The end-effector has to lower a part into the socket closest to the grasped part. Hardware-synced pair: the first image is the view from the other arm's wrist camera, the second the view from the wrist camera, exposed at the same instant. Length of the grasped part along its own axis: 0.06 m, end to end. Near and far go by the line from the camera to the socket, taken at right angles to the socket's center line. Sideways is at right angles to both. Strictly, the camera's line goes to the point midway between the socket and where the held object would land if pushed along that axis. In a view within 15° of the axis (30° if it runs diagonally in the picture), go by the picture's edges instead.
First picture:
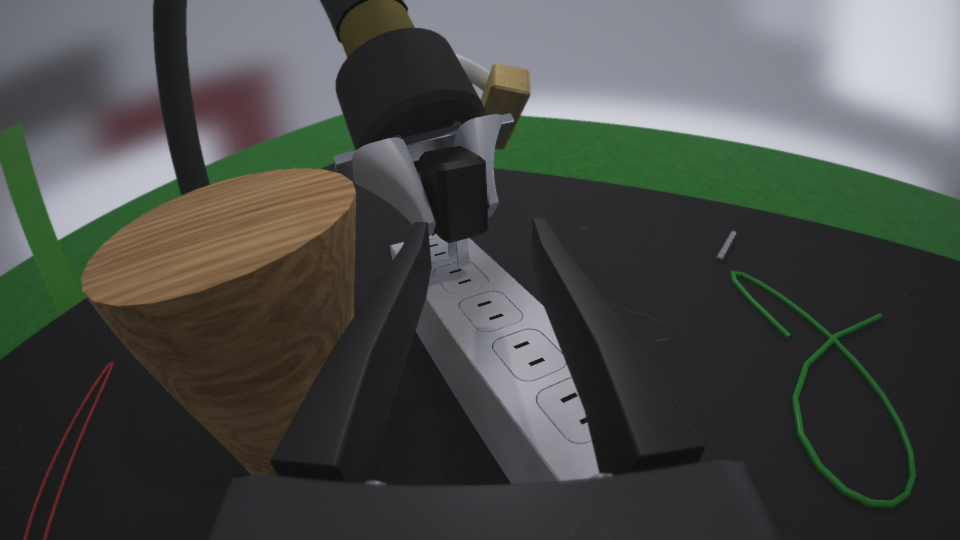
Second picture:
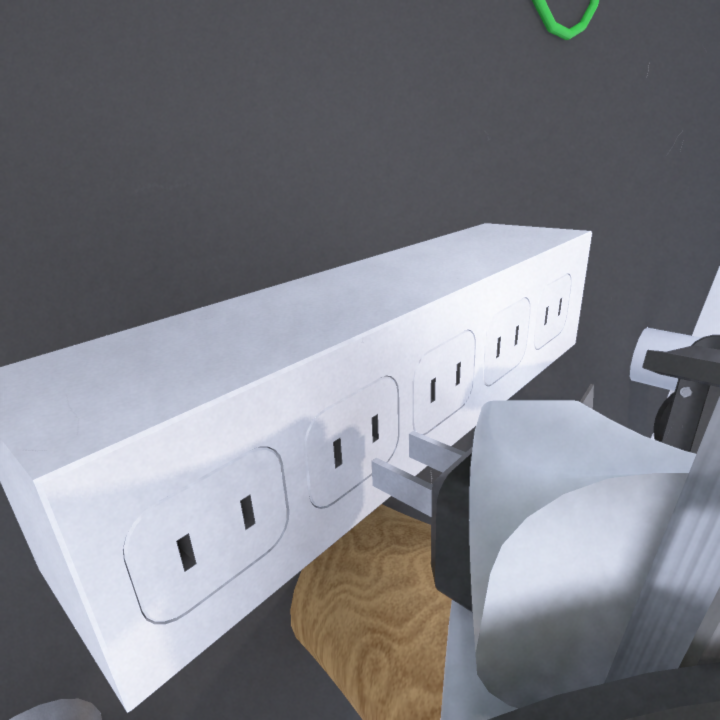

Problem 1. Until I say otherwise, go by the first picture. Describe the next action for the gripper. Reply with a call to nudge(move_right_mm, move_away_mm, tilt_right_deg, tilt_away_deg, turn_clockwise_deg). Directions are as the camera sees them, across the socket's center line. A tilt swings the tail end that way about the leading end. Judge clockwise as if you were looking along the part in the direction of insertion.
nudge(0.0, 0.0, 0, 0, 0)
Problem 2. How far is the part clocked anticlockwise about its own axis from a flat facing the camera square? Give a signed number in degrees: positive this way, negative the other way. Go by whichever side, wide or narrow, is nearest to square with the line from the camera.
21
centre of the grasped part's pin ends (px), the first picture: (458, 260)
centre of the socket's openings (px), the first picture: (460, 276)
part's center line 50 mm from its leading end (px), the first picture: (452, 172)
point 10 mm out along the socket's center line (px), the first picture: (458, 260)
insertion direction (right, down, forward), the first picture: [0.05, 0.86, 0.51]
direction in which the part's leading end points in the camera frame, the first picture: [0.04, 0.86, 0.51]
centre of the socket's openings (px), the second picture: (357, 440)
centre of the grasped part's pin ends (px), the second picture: (392, 456)
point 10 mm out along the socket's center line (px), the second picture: (391, 456)
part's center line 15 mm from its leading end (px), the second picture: (452, 484)
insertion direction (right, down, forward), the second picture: [-0.73, -0.25, 0.63]
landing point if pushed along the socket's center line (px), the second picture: (357, 440)
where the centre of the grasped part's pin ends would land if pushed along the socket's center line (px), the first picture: (460, 276)
